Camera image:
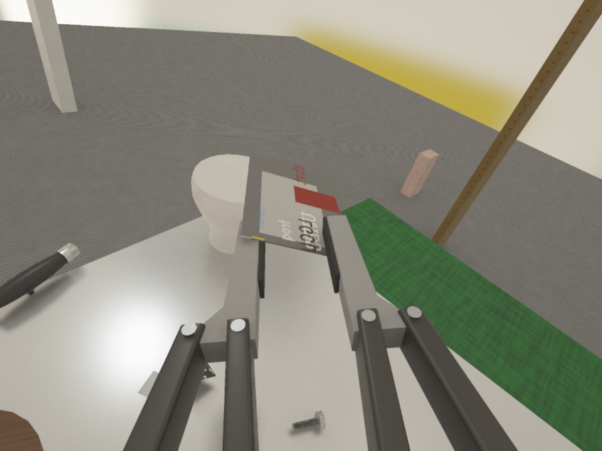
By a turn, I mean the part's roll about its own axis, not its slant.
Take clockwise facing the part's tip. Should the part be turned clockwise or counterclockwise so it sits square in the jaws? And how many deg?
Clockwise, 20.8 degrees
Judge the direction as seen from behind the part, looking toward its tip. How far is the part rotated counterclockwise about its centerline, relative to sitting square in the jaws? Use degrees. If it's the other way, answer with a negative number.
-20.8
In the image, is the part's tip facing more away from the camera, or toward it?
Away
